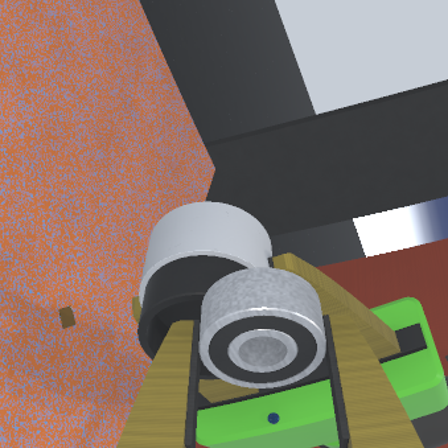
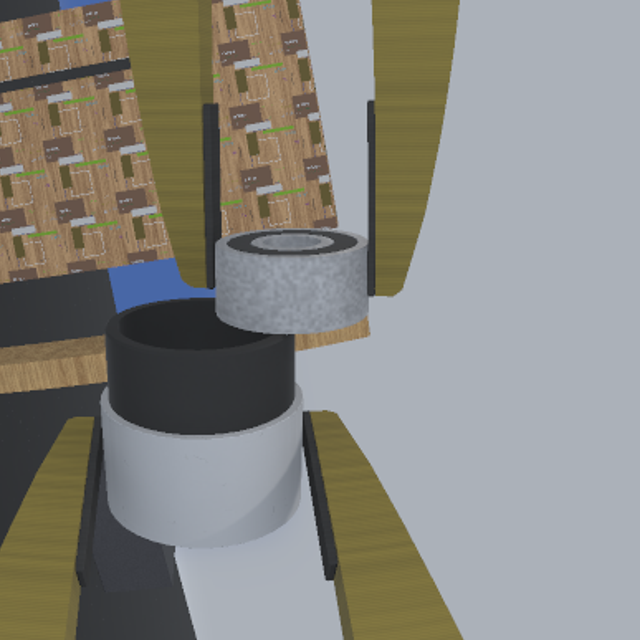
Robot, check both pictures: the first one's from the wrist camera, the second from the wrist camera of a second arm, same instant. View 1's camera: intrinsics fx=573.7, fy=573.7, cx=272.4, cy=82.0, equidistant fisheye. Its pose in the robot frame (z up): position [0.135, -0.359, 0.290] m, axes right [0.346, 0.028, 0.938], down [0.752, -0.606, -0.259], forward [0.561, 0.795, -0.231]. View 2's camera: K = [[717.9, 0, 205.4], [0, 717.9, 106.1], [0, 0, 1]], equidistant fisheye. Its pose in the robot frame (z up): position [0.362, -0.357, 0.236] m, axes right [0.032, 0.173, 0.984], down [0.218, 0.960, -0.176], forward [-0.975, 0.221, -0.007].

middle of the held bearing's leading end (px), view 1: (261, 311)
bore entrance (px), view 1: (204, 340)
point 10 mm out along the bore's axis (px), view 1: (202, 371)
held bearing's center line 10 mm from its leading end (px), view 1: (262, 342)
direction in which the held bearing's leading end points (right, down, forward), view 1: [-0.05, -0.39, 0.92]
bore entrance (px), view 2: (199, 322)
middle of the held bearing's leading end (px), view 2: (292, 310)
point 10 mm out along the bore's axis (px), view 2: (198, 267)
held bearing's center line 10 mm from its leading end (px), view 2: (292, 257)
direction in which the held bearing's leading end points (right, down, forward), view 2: [0.02, 1.00, 0.01]
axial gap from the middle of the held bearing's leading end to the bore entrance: 0 mm
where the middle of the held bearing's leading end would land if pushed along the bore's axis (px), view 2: (292, 310)
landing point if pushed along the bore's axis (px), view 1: (261, 310)
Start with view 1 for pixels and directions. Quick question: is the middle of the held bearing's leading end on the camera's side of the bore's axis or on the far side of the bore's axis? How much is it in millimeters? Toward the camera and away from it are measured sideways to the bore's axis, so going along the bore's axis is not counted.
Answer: camera's side, 11 mm
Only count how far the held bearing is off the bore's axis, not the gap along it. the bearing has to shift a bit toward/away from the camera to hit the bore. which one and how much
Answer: away, 11 mm
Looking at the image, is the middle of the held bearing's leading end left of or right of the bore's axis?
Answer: right
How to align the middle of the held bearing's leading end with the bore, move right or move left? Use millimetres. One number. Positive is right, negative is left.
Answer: -14
